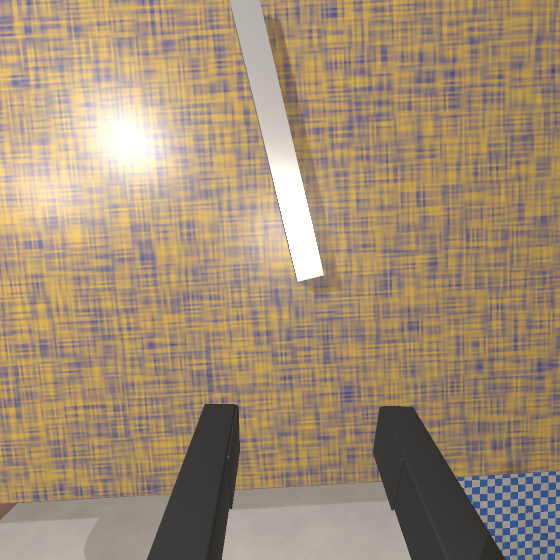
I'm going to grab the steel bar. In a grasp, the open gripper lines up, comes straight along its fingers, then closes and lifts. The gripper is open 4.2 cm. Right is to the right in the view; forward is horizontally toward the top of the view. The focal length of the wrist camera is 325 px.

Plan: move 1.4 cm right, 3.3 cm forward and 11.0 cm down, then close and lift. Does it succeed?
No

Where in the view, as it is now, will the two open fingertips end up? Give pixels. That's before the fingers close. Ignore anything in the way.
(280, 285) and (346, 286)
